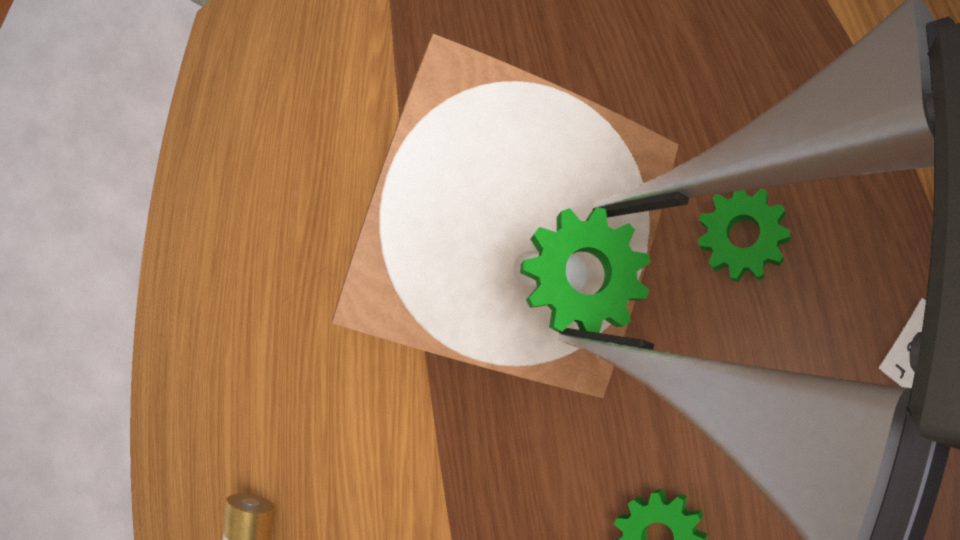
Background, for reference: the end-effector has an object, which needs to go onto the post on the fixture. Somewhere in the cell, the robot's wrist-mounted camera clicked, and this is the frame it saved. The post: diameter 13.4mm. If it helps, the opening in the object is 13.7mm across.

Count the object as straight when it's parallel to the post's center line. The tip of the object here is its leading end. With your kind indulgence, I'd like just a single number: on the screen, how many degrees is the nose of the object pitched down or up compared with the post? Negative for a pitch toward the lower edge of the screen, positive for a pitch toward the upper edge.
-8°

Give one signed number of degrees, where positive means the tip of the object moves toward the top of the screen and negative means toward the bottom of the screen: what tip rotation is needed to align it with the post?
8

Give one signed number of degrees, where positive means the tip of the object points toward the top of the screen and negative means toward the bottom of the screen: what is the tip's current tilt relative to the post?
-8

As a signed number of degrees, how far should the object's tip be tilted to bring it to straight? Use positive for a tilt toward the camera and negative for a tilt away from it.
+14°

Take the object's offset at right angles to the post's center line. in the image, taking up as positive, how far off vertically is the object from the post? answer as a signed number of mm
+0.8 mm

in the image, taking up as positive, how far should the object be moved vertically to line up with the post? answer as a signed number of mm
-0.8 mm
